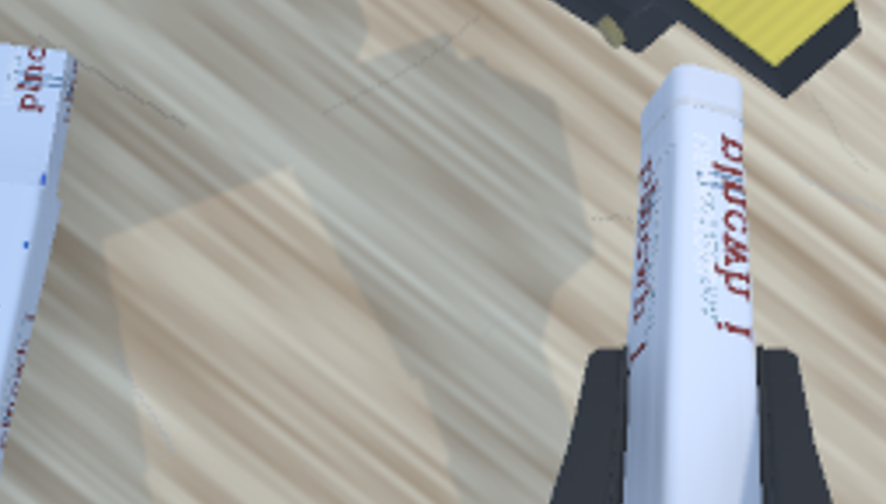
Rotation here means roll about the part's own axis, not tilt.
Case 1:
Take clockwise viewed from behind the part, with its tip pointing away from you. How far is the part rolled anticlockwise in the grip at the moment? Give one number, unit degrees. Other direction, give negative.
-25
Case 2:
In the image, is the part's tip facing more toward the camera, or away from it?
away
